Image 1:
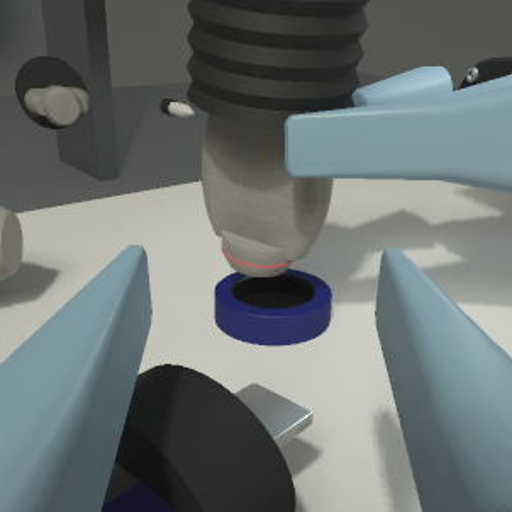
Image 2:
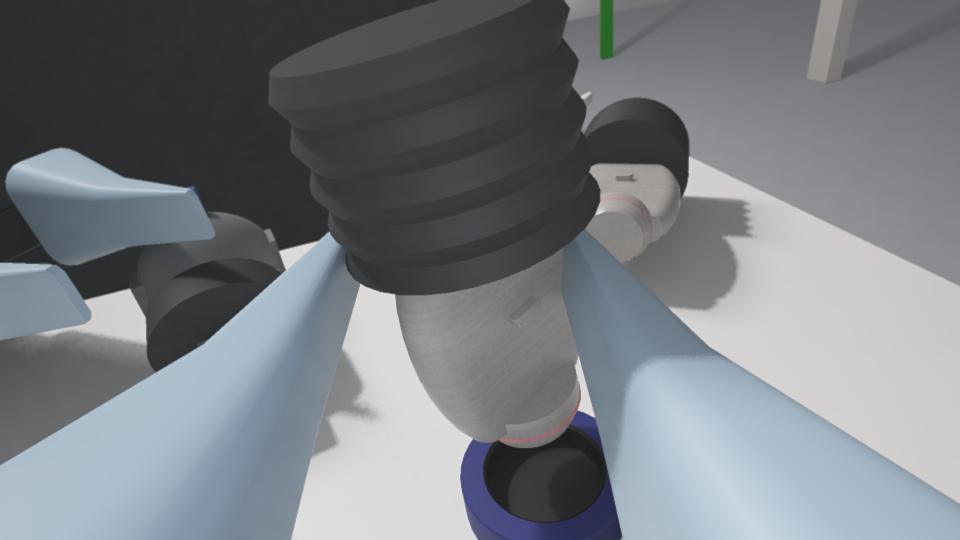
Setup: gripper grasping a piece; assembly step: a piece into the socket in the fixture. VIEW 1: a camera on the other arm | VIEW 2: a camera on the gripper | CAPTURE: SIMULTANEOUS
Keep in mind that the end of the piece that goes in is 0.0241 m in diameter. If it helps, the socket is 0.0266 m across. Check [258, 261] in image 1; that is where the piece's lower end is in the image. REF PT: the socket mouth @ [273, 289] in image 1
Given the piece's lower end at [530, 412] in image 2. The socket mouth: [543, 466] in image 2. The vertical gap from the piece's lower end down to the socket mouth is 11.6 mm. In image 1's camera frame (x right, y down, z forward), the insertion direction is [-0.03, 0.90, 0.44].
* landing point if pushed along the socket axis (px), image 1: [258, 294]
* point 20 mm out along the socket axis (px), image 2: [538, 403]
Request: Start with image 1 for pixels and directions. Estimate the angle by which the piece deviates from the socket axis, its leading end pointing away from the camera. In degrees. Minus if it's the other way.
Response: 7.7
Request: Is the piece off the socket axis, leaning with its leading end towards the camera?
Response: no
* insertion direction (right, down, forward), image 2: [0.12, 0.84, 0.53]
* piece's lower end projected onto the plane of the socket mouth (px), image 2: [534, 446]
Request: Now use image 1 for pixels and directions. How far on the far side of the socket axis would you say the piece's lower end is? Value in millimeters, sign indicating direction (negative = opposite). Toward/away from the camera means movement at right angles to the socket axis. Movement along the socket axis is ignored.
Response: -3.6
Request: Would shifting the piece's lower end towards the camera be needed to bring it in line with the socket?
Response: no
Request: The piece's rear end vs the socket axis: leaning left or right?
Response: right
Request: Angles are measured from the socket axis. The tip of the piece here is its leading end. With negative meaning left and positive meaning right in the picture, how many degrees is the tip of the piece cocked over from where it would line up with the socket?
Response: -3.2°
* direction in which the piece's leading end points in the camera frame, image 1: [-0.09, 0.83, 0.55]
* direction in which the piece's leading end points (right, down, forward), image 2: [0.26, 0.81, 0.52]
